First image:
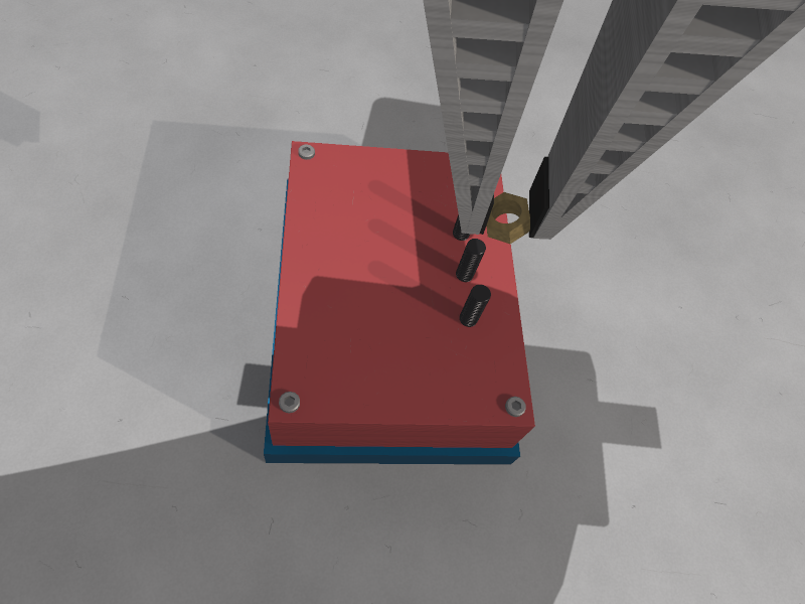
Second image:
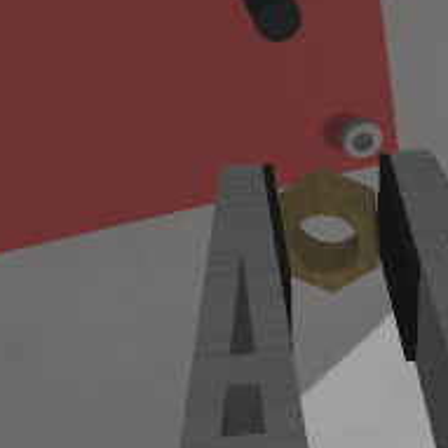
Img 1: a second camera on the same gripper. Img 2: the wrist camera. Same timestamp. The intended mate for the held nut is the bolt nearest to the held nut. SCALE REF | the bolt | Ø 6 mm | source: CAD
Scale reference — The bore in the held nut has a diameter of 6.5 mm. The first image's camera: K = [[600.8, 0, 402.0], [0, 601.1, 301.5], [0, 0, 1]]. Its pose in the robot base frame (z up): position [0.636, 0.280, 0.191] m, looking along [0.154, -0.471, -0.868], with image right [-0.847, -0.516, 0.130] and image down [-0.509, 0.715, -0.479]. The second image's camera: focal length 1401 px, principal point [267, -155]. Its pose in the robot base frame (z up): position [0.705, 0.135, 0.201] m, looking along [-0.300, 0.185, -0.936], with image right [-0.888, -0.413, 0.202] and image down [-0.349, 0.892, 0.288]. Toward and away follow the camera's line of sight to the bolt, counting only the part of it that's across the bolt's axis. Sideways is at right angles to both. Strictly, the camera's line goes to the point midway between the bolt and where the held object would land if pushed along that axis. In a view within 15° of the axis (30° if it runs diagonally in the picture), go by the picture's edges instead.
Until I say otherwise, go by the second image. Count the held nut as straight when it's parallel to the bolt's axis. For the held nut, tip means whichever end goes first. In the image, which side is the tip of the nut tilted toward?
Right
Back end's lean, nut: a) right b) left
b
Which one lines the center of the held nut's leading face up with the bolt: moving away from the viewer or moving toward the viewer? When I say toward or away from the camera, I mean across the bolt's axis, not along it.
Toward
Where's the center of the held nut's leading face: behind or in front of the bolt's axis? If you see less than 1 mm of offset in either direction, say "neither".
Behind
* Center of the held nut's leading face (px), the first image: [507, 224]
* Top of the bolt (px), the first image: [481, 292]
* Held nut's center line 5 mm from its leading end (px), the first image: [506, 211]
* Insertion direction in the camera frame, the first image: [-0.13, 0.48, 0.87]
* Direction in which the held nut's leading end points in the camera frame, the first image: [0.19, 0.48, 0.86]
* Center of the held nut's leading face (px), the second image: [329, 214]
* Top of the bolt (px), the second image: [279, 21]
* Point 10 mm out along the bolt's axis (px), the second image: [297, 56]
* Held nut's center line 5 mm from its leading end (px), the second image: [325, 243]
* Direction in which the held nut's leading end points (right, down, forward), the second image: [0.11, -0.32, 0.94]
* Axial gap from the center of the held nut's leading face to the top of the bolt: 37 mm
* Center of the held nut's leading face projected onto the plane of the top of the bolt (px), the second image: [255, 52]
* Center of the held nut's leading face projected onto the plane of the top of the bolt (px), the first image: [470, 302]
